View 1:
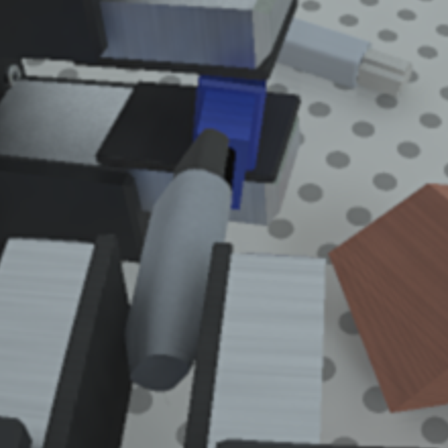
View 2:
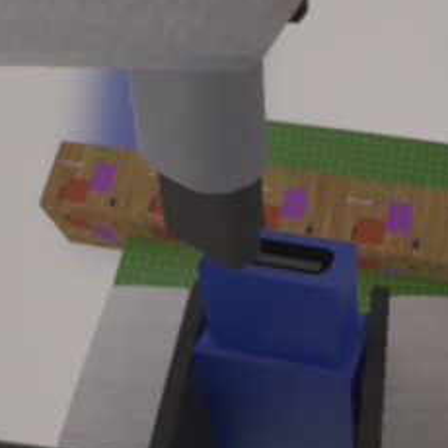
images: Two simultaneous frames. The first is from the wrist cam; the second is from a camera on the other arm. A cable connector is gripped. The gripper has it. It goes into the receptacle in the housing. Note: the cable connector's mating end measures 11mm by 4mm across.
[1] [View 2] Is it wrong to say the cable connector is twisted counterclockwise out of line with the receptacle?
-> Yes
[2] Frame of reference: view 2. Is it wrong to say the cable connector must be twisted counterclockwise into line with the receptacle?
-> No
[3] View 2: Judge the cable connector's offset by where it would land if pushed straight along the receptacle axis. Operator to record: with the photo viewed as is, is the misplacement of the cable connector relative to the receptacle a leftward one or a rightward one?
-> Leftward
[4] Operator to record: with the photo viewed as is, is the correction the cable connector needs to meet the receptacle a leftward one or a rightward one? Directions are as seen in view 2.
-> Rightward
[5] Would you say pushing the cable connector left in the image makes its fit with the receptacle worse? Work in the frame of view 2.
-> Yes
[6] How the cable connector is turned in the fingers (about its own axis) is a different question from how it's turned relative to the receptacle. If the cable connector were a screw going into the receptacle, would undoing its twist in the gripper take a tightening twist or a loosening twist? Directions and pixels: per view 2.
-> It would take a loosening twist of 30 degrees.
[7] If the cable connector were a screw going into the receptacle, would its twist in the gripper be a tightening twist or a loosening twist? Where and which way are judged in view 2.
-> It would be a tightening twist of 30 degrees.
